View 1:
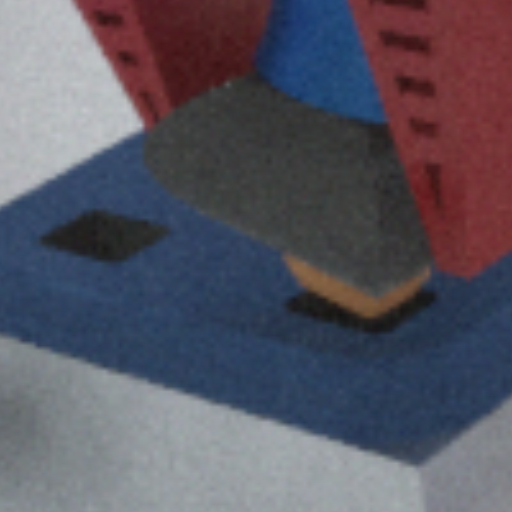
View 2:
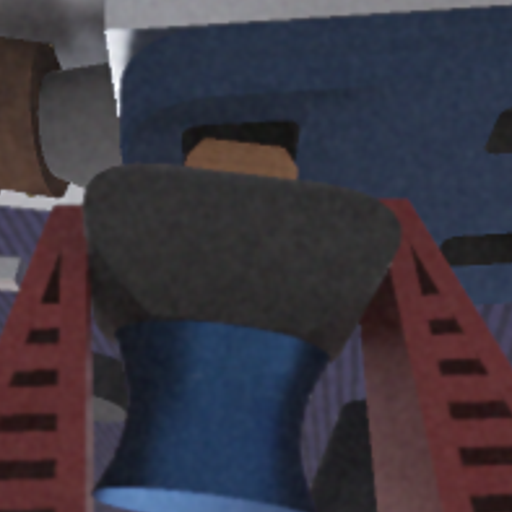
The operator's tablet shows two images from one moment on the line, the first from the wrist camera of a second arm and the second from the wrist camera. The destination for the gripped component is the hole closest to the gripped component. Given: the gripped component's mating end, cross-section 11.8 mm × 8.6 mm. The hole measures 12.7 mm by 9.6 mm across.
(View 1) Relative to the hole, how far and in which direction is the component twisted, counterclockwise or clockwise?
It's twisted 4.5° clockwise.

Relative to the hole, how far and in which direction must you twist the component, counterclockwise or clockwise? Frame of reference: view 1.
Twist it 4.5° counterclockwise.

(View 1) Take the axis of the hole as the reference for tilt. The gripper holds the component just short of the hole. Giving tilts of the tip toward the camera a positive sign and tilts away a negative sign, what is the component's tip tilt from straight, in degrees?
-6.2°

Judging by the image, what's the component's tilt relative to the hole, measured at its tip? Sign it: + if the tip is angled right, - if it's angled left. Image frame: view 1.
-6.9°

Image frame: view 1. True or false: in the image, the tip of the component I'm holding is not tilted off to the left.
False

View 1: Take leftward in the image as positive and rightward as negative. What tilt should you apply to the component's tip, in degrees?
-6.9°
